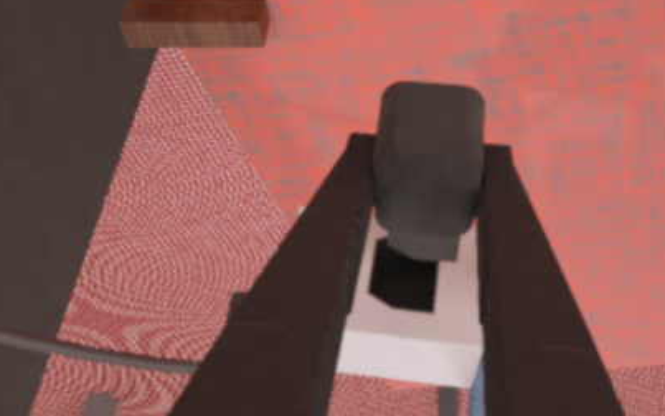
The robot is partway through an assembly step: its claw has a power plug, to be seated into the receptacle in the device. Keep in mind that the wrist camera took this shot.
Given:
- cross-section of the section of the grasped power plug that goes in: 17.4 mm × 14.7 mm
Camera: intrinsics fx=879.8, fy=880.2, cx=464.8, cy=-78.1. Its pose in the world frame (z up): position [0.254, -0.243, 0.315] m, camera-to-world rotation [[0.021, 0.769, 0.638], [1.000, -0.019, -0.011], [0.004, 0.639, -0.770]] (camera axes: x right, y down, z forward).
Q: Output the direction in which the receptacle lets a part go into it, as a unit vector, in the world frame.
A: [0.99, -0.12, -0.08]
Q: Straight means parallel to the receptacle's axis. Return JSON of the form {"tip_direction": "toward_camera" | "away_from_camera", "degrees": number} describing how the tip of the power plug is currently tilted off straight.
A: {"tip_direction": "away_from_camera", "degrees": 4}
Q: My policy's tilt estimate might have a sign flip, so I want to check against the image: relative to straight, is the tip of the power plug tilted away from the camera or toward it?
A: The tip is tilted away from the camera.
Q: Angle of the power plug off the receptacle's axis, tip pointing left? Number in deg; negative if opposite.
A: -2
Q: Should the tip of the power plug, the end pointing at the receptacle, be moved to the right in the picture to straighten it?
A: No
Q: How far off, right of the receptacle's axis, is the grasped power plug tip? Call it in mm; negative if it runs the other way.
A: 3
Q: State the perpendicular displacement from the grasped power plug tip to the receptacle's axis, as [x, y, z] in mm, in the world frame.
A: [-0.2, -3.1, 2.0]
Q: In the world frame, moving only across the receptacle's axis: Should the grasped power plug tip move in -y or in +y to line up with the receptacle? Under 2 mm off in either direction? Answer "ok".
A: -y
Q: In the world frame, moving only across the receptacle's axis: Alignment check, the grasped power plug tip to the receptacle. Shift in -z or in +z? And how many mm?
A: 2 mm +z
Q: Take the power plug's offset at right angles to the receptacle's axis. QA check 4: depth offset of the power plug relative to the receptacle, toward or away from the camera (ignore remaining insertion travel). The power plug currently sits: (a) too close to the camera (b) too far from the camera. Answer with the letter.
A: b
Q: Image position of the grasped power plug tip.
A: [425, 219]
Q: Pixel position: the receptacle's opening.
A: [404, 269]
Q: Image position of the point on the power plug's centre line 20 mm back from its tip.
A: [427, 177]
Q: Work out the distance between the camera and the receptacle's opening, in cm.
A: 21.7 cm
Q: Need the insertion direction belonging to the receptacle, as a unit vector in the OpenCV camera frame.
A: [-0.10, 0.71, 0.70]
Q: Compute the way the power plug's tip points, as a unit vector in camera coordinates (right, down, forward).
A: [-0.06, 0.66, 0.74]
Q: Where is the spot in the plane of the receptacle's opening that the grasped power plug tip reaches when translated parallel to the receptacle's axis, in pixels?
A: [418, 261]
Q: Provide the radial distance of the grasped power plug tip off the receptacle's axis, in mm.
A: 4
